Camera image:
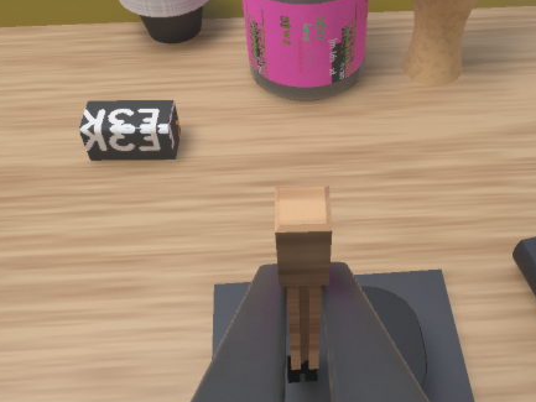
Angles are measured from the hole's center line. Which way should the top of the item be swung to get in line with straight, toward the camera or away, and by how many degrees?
Away from the camera, 5°
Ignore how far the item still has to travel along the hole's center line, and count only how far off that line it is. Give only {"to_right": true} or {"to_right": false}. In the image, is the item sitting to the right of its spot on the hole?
{"to_right": true}
